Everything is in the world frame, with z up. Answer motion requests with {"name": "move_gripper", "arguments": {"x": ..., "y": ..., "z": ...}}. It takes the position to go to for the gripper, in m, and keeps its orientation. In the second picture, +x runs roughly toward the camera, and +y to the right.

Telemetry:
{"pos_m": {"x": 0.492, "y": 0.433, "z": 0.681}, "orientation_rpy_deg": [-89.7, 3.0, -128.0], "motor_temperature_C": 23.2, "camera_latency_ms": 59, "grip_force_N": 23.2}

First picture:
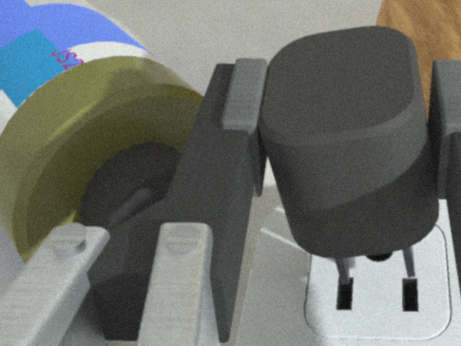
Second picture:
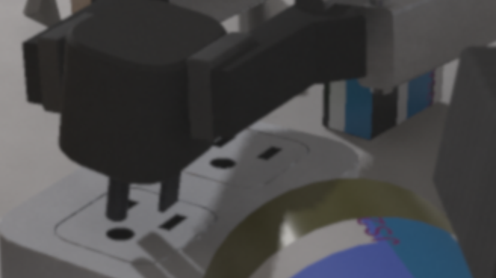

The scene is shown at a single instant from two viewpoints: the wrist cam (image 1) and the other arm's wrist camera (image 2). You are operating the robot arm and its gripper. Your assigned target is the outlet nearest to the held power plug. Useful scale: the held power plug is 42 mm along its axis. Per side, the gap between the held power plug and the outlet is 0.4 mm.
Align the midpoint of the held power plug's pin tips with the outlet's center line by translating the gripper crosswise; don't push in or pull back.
{"name": "move_gripper", "arguments": {"x": 0.491, "y": 0.434, "z": 0.681}}
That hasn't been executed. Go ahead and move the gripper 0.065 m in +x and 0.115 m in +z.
{"name": "move_gripper", "arguments": {"x": 0.557, "y": 0.433, "z": 0.796}}
